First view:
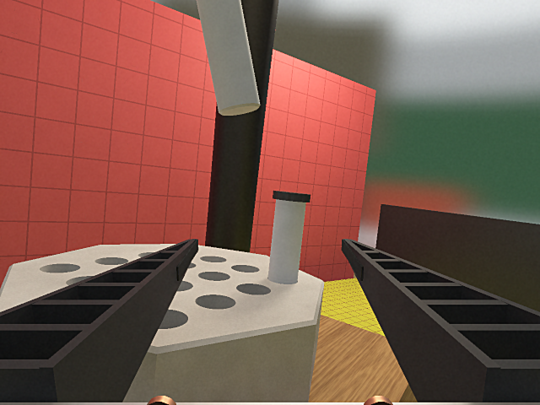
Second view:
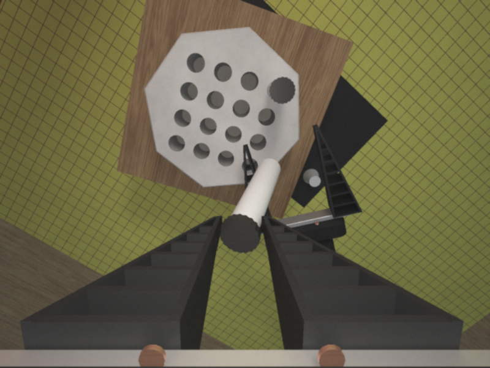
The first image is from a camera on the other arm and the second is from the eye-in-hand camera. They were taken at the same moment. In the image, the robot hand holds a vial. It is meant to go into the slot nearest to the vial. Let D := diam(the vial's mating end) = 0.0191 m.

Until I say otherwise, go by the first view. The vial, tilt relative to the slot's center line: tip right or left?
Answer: right

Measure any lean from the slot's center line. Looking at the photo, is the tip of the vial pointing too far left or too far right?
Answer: It's pointing too far right.

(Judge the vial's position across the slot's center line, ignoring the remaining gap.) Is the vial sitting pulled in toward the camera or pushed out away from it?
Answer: Pulled in toward the camera, 7.7 mm.
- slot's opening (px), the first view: (215, 301)
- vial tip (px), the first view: (239, 111)
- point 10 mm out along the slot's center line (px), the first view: (217, 281)
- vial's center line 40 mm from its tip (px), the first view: (222, 20)
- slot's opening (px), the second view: (258, 142)
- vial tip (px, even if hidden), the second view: (269, 168)
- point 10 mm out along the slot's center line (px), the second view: (258, 143)
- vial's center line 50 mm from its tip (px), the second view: (257, 194)
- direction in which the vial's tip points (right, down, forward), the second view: [0.26, -0.44, 0.86]
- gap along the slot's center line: 91.3 mm
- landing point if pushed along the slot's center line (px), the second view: (262, 147)
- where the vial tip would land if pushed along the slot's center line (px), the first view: (220, 307)
